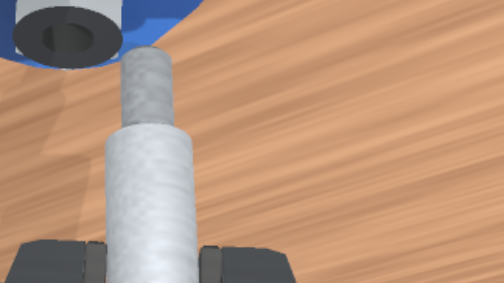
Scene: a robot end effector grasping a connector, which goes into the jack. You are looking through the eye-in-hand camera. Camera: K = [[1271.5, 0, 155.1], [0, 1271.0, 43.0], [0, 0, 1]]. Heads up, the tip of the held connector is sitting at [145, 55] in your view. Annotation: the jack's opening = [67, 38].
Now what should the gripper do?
Shift the connector 8.3 mm left and 2.4 mm toward the camera. Then slide it straight in.
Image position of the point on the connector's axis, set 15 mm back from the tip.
[149, 180]
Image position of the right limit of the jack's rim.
[94, 39]
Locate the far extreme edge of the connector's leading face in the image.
[144, 64]
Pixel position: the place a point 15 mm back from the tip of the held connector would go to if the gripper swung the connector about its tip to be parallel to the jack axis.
[144, 179]
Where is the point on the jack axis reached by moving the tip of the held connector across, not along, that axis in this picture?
[67, 40]
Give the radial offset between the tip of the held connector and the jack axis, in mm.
8.7
